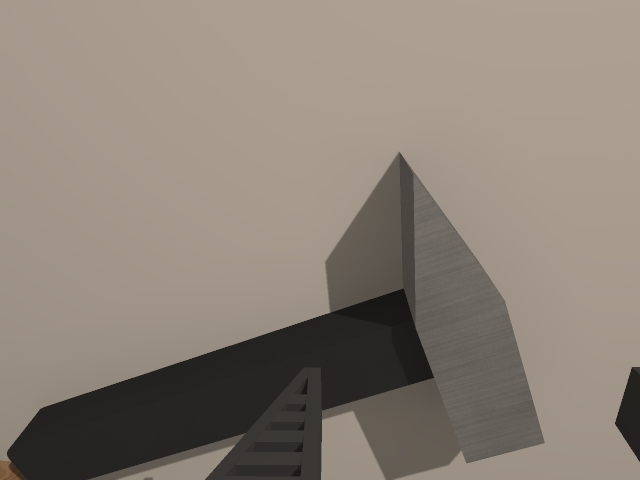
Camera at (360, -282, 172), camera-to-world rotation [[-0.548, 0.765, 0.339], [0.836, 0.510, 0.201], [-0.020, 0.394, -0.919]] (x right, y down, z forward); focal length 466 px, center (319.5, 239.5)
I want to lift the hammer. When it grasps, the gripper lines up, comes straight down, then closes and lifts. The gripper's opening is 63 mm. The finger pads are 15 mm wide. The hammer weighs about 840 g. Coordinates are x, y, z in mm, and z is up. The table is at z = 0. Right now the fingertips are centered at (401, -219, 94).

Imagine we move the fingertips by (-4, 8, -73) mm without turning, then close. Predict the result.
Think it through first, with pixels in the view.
Open fingertips: (351, 254) and (529, 253)
Their height above the table: 21 mm
Way in: clear.
The fingers overlap it by 11 mm from their tips.
Width at the pads: 28 mm
Once gripped, the pads press on it about 15° from head-on.
Weight: about 840 g
Center of mass: (437, 339), 40 mm horizontally from the middle of where it's gripped
That's more twist than the pads can resist.
Answer: It swings in the fingers, since they grip too far from its center of mass.
